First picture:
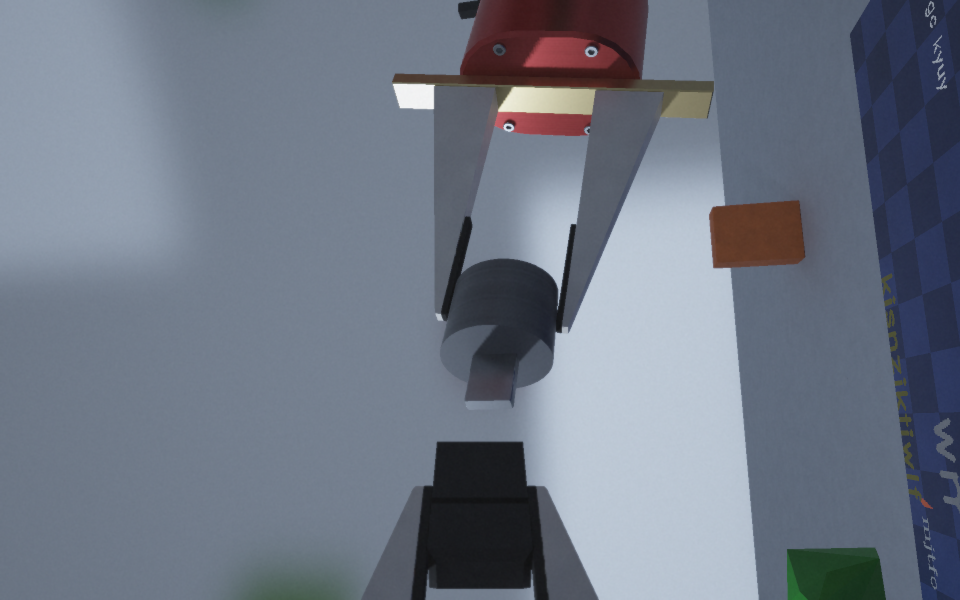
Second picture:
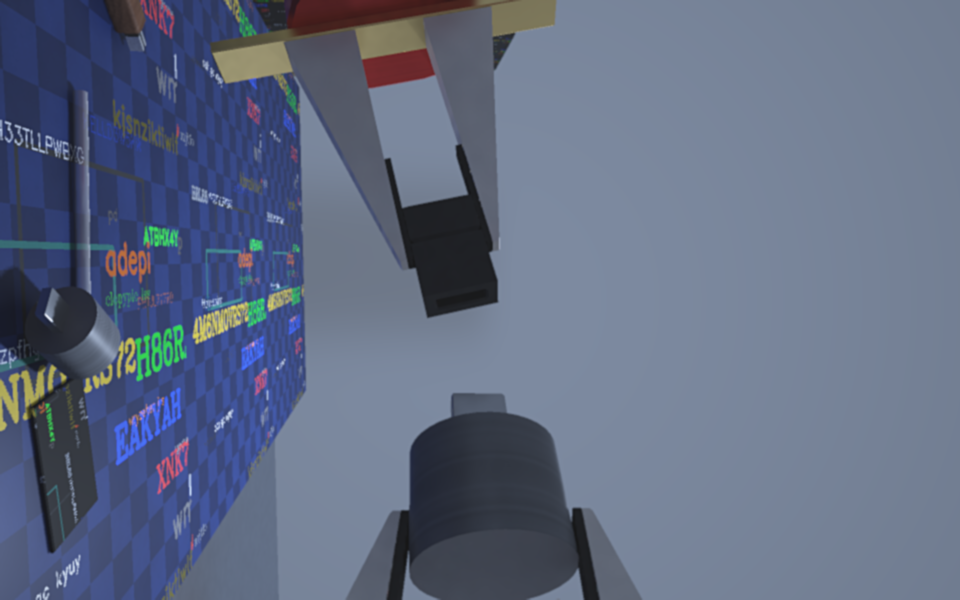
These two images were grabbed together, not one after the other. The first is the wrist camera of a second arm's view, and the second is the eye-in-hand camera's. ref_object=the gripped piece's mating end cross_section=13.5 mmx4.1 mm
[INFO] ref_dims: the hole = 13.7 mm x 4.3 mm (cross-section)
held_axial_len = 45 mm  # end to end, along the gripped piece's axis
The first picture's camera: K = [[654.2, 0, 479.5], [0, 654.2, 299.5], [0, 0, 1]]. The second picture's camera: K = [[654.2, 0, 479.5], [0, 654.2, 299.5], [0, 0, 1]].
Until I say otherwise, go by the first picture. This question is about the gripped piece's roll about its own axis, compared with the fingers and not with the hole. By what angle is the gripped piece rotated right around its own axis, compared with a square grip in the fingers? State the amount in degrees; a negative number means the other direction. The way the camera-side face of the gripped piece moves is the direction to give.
-8

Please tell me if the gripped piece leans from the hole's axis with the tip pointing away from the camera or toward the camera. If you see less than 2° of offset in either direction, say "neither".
Away

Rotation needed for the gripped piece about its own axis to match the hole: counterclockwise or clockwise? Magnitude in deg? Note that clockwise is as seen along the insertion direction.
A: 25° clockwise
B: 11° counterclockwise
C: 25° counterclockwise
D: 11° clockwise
B

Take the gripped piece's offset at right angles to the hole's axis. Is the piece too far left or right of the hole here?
right

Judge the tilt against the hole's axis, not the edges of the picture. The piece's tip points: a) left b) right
a

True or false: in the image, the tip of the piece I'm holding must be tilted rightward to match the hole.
True

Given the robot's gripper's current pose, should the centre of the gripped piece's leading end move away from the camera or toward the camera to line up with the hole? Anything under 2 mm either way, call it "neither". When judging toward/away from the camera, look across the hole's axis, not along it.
Toward
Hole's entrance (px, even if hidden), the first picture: [479, 459]
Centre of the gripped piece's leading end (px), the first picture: [488, 405]
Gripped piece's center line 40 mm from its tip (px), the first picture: [504, 303]
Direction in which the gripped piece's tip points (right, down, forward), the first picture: [-0.14, 0.70, -0.70]
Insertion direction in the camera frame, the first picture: [0.00, 0.46, -0.89]
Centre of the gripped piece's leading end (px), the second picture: [477, 398]
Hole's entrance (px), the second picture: [461, 299]
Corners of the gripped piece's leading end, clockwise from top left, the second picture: [452, 392], [503, 393], [501, 404], [451, 403]
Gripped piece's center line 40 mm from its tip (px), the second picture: [492, 545]
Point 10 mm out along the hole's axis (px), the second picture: [470, 331]
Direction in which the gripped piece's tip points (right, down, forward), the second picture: [-0.08, -0.63, 0.77]
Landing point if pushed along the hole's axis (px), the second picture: [454, 309]
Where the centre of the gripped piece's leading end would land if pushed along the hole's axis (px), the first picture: [489, 473]

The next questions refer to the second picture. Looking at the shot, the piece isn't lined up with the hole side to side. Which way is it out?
Left

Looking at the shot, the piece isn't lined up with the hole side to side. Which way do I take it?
Right
